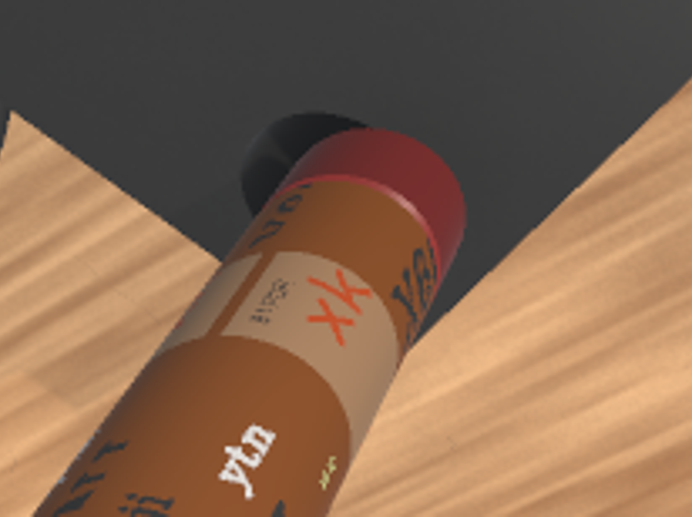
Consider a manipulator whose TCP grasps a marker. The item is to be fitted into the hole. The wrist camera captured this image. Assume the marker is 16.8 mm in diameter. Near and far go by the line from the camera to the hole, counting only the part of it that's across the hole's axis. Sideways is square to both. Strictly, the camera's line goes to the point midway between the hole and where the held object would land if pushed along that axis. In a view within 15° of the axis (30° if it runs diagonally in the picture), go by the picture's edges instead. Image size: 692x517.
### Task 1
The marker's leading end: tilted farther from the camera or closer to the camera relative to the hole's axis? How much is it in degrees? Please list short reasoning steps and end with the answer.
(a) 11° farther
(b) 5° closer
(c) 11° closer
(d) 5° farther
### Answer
Leading end at [378, 205]
30 mm back along its center line: [243, 425]
If it were straight, that would be at [207, 472]
The difference has a component of 52.4 px closer to the camera
At about 9.5 px/mm, that's 52.4 / 9.5 = 5.5 mm
Its back end leans asin(5.5 / 30) = 11° that way, so its leading end points farther from the camera
Final answer: a

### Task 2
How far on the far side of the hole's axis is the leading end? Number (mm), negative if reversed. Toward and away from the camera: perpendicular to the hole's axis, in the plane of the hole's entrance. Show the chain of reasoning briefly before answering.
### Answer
Leading end at [378, 205], hole at [335, 195]
Gap along the axis ≈ 2.6 mm
Pushed straight in, it lands at [390, 187]
Its miss has a component of 35.3 px closer to the camera
Scale that way ≈ 8.12 px/mm
Offset = 35.3 / 8.12 = 4.3 mm
Final answer: -4.3
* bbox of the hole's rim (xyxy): [241, 113, 430, 273]
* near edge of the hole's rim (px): [377, 130]
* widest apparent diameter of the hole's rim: 198 px
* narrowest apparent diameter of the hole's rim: 149 px
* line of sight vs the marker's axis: 35°
